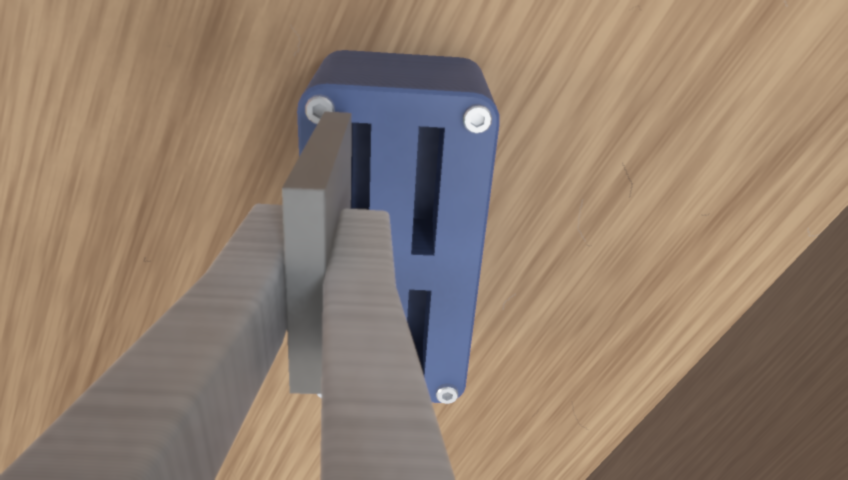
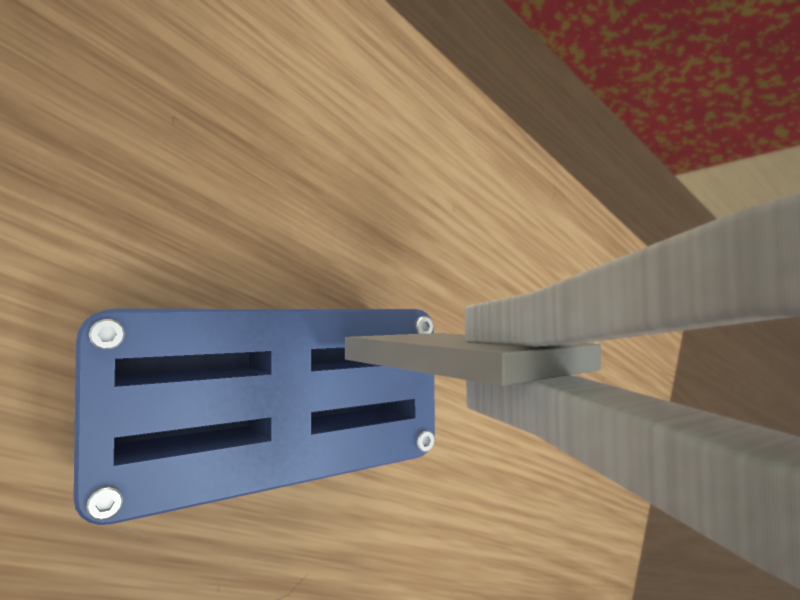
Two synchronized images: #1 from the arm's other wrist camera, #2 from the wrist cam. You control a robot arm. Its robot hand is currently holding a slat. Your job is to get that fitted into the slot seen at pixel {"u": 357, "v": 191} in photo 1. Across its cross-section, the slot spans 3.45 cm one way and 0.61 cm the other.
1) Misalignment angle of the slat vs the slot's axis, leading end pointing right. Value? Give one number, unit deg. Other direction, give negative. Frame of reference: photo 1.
0
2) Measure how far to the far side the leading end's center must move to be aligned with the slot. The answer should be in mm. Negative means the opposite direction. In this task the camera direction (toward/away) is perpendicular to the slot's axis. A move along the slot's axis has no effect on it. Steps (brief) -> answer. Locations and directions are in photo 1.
Photo 1: leading end at [338, 187], slot at [357, 191]
Photo 2: leading end at [396, 344], slot at [366, 356]
Let g be the gap along the axis, d the offset away from photo 1's camera, and s the offset to the right in photo 1
s ≈ -4.6 mm
In photo 1 it looks 0.1 mm out along the axis: 0.43 g + 0.9 d + 0.03 s = 0.1
In photo 2 it looks 7.7 mm out along the axis: 0.5 g - 0.87 d - 0.03 s = 7.7
Solving: g = 8.5 mm, d = -3.8 mm
So: 3.8
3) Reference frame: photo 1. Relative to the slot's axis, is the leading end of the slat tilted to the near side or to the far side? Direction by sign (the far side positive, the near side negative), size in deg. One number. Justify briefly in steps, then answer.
If it were straight, the slat would be seen about 26° from end-on
It's seen about 20° from end-on
Its tail end leans 26 - 20 = 6° to the near side, so its leading end points to the far side
So: 6
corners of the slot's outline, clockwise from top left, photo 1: [344, 121], [371, 123], [368, 252], [345, 251]
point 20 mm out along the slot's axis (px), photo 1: [349, 230]
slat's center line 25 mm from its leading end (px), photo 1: [325, 230]
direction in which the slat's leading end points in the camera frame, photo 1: [-0.05, -0.39, 0.92]
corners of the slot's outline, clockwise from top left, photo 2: [310, 348], [414, 343], [414, 363], [311, 371]
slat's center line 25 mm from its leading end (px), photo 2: [461, 352]
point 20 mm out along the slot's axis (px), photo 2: [405, 362]
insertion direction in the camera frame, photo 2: [-0.56, 0.03, 0.83]
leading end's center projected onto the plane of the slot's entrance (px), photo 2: [380, 343]
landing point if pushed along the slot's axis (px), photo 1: [342, 172]
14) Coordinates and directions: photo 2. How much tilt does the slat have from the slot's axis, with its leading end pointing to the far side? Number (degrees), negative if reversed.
-6
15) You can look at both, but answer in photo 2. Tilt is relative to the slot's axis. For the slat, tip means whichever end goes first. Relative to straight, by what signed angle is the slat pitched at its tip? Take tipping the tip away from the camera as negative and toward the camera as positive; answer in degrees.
+6°
